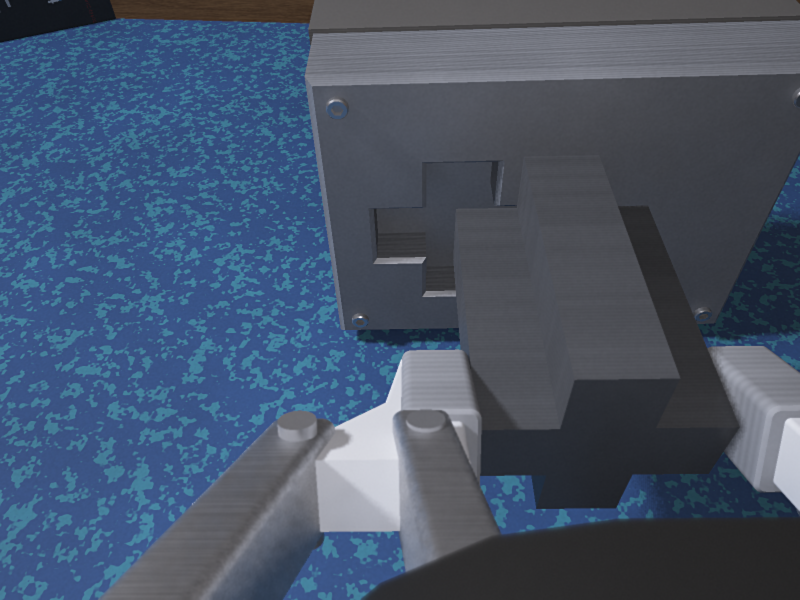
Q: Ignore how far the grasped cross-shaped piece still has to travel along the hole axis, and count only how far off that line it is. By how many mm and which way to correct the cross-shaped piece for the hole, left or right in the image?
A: 17.6 mm left
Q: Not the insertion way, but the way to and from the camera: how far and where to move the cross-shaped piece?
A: 8.2 mm farther from the camera
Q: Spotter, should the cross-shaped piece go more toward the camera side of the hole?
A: No
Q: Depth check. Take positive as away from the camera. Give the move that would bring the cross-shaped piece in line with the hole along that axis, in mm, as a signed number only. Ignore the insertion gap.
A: +8.2
